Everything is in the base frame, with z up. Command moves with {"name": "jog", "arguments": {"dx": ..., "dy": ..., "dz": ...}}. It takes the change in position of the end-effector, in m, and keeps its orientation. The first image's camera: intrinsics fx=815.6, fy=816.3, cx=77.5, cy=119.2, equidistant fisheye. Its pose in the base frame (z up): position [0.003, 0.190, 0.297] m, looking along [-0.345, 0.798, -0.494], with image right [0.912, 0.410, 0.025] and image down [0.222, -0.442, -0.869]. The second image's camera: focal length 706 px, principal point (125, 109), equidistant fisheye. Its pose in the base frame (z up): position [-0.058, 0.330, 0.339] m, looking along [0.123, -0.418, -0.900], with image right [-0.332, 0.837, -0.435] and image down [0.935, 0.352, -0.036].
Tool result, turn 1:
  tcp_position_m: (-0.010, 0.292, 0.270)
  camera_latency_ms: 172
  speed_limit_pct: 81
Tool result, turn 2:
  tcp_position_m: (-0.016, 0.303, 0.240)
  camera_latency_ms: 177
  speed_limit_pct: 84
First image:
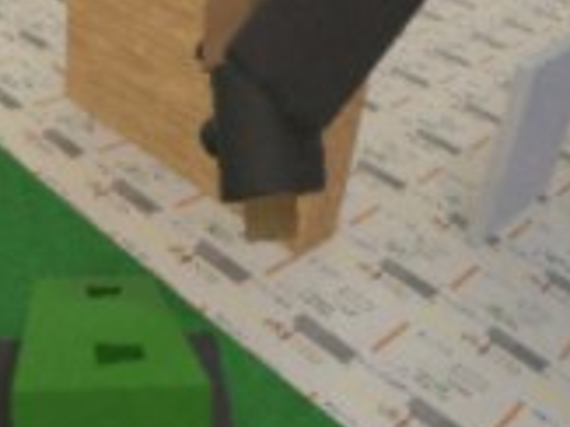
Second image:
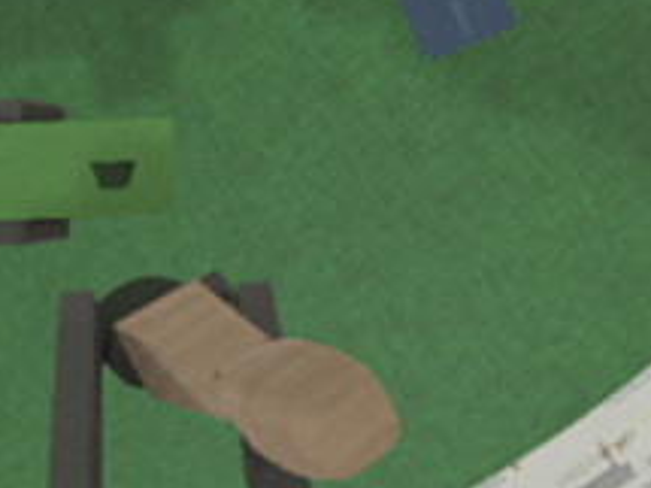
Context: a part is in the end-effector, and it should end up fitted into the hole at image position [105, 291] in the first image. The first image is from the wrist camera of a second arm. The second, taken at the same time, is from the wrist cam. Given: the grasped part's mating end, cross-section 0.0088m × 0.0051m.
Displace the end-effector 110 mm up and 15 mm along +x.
{"name": "jog", "arguments": {"dx": 0.015, "dy": 0.000, "dz": 0.110}}
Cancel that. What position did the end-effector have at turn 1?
(-0.010, 0.292, 0.270)
